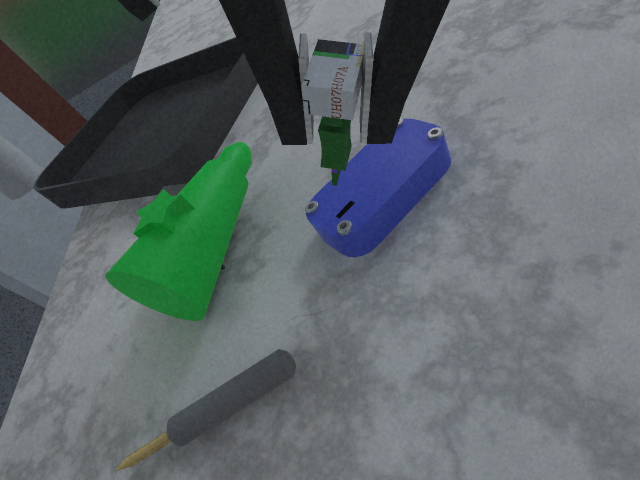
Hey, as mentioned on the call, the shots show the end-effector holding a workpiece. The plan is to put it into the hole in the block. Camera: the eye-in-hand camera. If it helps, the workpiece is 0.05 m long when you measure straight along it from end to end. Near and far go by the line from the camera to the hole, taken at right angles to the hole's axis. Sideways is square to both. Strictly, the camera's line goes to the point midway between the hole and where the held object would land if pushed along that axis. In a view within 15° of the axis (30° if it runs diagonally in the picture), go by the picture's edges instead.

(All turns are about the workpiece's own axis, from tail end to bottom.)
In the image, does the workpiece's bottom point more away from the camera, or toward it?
away

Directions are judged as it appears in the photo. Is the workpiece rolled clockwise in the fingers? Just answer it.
yes

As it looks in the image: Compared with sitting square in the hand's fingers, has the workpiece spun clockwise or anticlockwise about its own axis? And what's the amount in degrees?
12° clockwise

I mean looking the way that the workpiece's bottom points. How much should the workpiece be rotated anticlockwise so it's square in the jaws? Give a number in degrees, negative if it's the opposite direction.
12
